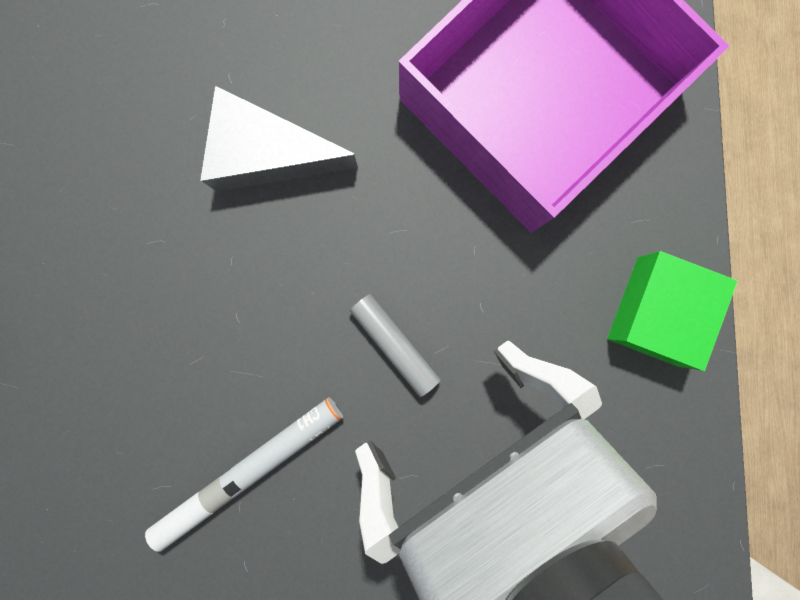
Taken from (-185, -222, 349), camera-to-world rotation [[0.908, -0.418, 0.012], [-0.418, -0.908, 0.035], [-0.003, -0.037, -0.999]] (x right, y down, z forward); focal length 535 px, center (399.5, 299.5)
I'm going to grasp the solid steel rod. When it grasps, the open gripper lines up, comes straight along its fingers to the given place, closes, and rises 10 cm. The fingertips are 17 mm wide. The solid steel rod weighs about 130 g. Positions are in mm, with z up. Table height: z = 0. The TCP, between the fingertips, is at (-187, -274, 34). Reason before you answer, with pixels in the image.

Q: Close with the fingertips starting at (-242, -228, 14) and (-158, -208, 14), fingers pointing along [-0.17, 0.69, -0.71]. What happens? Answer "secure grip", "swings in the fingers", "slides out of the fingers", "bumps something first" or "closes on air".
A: Open fingertips: (323, 367) and (431, 280)
Their height above the table: 14 mm
Way in: clear.
The fingers overlap it by 13 mm from their tips.
Width at the pads: 16 mm
Once gripped, the pads press on it head-on.
Weight: about 130 g
Center of mass: (394, 345)
The pads can hold that.
Answer: secure grip
